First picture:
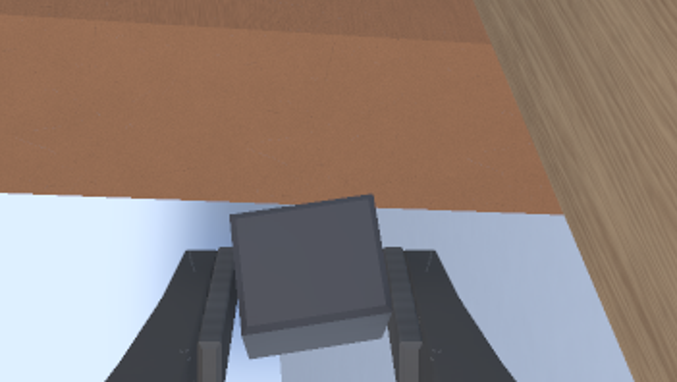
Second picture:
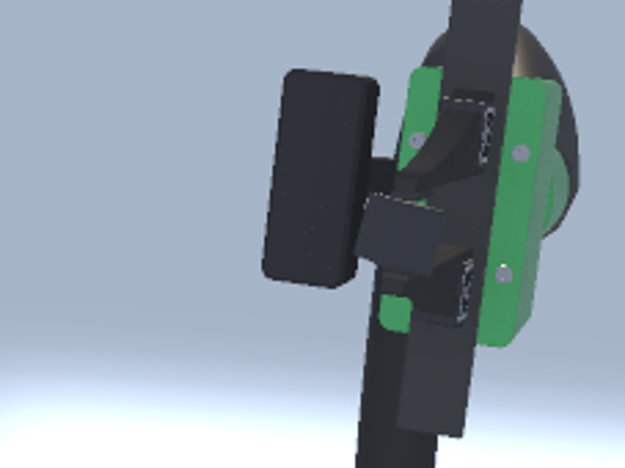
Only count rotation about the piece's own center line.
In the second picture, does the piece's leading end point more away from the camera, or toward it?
Toward
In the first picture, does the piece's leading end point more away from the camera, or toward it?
Away
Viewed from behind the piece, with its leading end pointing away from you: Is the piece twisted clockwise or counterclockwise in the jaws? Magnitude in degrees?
Counterclockwise, 8°
